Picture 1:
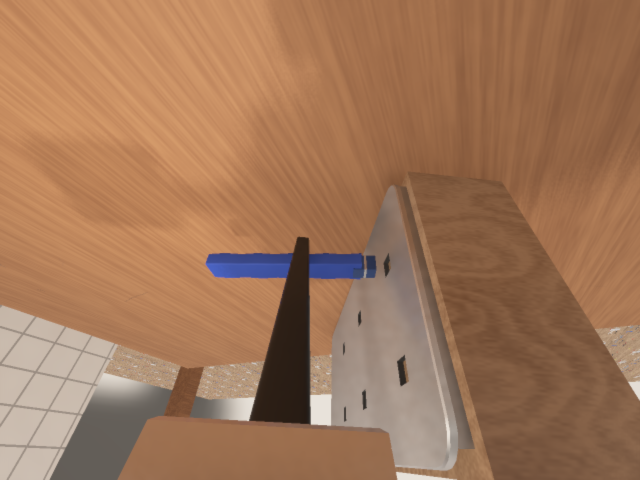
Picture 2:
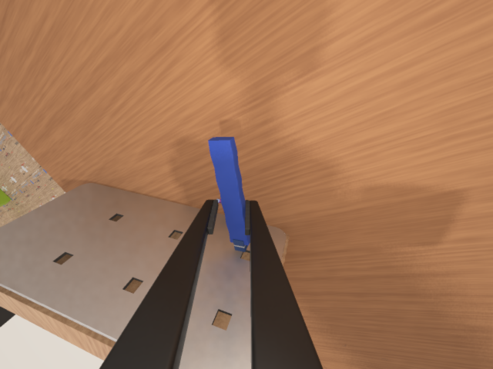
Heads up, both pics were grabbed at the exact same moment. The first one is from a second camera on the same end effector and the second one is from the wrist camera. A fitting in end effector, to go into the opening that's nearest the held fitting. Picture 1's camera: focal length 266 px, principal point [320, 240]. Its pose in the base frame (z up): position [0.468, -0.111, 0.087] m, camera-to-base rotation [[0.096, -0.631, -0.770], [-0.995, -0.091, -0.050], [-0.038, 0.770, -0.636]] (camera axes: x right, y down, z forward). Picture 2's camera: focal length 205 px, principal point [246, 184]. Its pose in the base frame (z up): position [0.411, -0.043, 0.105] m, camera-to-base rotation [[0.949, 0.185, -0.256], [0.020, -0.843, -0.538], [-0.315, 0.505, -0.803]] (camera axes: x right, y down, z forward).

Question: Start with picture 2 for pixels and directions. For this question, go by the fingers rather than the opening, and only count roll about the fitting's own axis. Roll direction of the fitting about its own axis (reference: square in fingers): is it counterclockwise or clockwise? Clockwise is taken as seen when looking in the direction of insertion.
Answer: Clockwise

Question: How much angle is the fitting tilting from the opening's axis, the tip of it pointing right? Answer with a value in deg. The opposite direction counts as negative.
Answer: +9

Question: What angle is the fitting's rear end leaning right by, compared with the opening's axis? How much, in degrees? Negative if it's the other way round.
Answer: -9

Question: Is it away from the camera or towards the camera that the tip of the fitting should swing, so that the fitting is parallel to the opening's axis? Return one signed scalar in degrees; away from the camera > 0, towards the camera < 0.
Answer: +4

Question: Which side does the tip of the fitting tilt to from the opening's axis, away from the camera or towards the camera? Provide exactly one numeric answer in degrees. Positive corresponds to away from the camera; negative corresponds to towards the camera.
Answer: -4

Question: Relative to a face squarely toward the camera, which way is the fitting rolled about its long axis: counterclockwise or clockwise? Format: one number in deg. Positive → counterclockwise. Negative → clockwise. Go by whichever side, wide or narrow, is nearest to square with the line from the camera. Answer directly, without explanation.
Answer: -30

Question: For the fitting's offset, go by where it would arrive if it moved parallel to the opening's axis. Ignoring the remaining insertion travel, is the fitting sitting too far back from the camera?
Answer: Yes.
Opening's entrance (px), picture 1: [387, 265]
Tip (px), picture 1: [375, 266]
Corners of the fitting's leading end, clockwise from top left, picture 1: [375, 255], [376, 269], [375, 278], [373, 264]
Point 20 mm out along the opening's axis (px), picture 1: [333, 260]
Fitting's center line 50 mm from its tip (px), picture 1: [249, 266]
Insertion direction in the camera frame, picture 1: [0.99, 0.09, 0.05]
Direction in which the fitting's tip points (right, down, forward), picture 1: [1.00, 0.00, -0.08]
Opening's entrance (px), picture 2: [247, 255]
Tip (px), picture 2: [242, 247]
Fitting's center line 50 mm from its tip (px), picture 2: [227, 170]
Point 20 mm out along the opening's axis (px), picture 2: [248, 230]
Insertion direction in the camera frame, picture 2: [-0.02, 0.84, 0.54]
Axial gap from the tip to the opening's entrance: 0.003 m
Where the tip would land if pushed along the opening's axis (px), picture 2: [242, 251]
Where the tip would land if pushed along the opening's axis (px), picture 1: [383, 267]

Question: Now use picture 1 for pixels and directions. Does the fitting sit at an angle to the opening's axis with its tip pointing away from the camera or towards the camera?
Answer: Towards

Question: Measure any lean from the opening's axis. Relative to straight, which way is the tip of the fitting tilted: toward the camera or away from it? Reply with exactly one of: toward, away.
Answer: toward
